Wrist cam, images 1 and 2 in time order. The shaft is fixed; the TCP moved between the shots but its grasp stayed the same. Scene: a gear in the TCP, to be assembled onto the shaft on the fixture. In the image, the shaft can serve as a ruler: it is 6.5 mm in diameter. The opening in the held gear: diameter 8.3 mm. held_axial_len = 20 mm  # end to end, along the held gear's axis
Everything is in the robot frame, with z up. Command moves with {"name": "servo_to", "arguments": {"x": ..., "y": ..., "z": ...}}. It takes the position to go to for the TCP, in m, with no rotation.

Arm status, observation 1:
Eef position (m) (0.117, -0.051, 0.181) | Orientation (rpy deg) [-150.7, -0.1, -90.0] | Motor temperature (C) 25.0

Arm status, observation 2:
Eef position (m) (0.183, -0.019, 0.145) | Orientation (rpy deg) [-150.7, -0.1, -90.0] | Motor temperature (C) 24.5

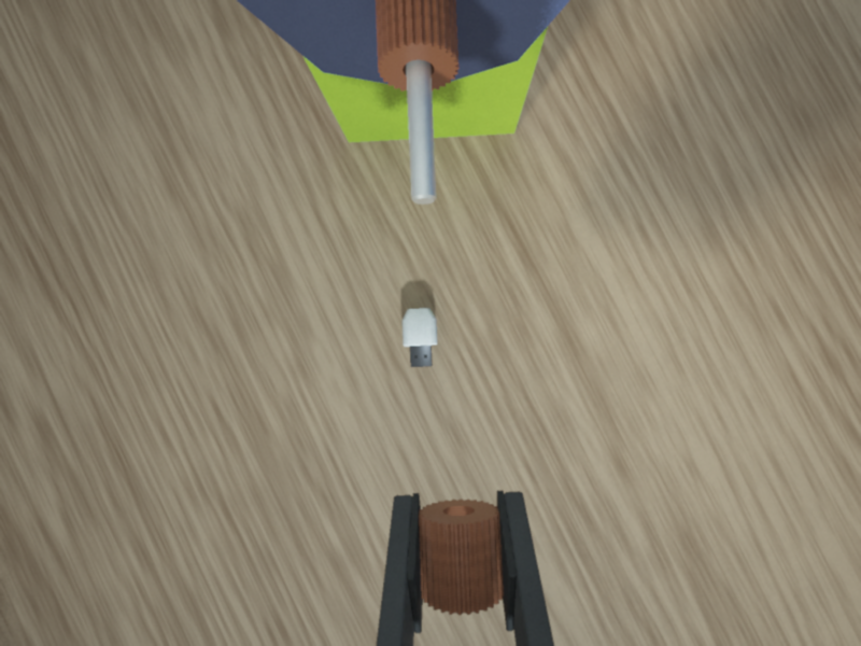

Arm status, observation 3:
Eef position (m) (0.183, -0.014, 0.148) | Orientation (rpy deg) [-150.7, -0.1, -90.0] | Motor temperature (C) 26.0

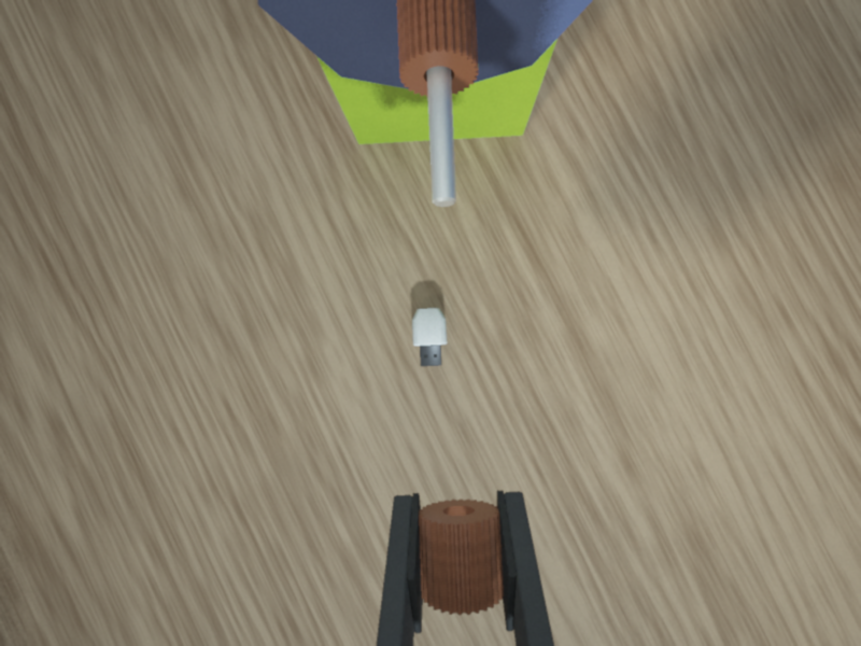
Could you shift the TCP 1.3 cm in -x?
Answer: {"name": "servo_to", "arguments": {"x": 0.170, "y": -0.014, "z": 0.148}}

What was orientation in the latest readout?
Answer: [-150.7, -0.1, -90.0]

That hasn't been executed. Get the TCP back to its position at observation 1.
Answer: {"name": "servo_to", "arguments": {"x": 0.117, "y": -0.051, "z": 0.181}}
